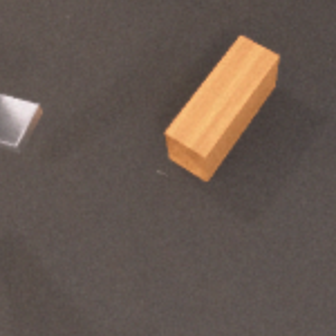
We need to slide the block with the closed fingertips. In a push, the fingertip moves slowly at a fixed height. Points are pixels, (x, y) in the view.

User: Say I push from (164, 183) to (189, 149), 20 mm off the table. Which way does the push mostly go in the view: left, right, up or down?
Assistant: up

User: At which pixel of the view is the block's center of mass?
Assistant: (224, 107)

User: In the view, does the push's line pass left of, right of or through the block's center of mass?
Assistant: Through it

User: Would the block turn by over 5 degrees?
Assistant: No.
